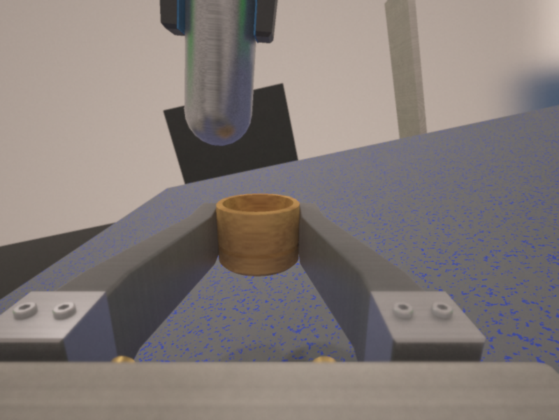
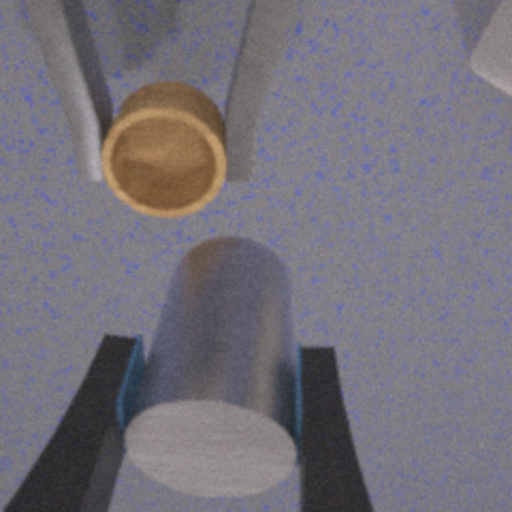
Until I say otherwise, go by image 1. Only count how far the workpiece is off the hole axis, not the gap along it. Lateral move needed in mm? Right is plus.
17.6 mm
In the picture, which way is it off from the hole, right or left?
left
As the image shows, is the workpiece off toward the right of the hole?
No
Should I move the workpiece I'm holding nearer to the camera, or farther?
I should move it nearer.
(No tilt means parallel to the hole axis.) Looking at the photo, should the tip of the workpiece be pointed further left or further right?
It should be pointed further right.
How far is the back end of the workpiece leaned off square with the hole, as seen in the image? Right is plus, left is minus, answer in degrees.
5°
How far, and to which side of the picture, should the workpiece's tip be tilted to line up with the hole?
5° to the right
